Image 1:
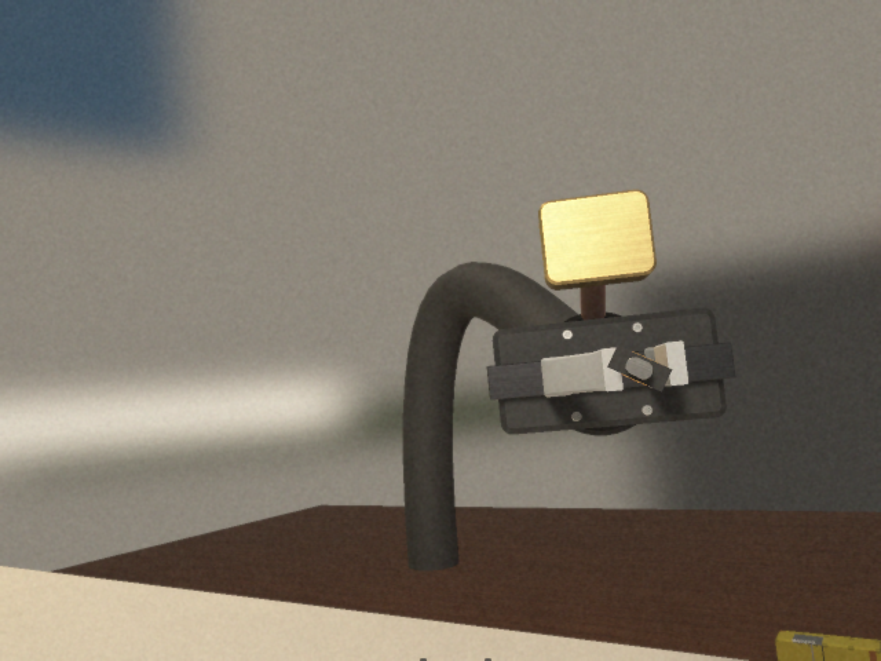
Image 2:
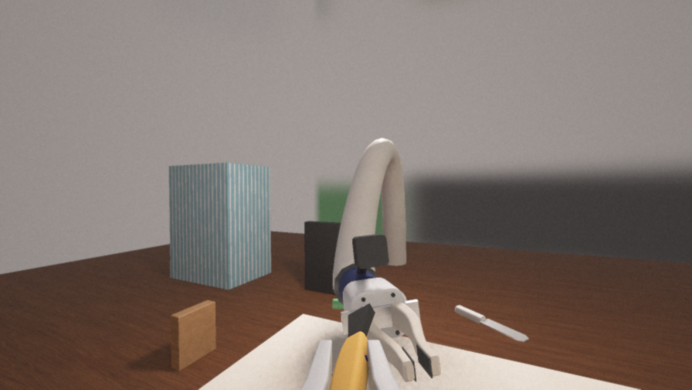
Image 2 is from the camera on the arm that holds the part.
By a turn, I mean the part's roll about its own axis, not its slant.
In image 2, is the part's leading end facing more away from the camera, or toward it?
away
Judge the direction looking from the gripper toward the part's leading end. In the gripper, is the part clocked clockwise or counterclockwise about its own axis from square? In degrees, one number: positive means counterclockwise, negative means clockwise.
30.9
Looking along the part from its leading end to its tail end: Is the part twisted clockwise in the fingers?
yes
